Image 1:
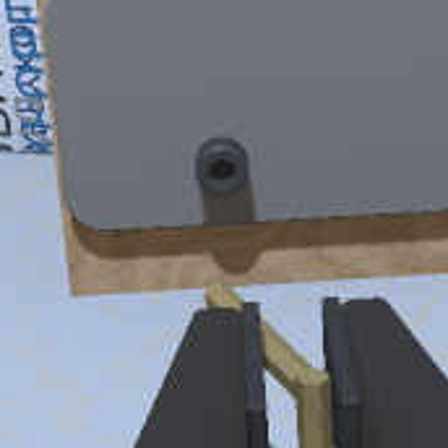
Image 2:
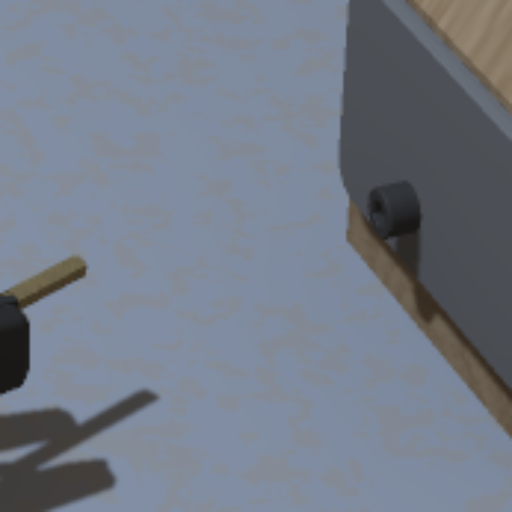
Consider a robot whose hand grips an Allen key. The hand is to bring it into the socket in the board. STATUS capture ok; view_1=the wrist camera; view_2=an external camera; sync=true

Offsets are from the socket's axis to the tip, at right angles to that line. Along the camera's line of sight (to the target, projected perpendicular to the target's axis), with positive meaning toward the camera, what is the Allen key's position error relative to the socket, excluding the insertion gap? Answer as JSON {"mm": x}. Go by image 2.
{"mm": 1}

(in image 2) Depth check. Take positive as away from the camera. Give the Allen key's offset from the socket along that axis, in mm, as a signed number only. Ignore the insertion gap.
-1

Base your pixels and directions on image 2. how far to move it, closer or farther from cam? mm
farther, 1 mm

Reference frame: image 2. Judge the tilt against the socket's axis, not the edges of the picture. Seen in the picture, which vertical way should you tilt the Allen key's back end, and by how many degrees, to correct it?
Up, 12°

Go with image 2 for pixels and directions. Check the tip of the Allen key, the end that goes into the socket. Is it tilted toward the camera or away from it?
Away from it

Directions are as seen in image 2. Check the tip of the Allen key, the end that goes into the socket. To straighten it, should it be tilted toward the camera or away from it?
Toward the camera

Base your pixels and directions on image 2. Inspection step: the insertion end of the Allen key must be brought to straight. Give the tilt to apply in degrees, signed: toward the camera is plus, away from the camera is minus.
18°

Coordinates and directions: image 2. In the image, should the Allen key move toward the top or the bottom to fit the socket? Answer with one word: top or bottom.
bottom
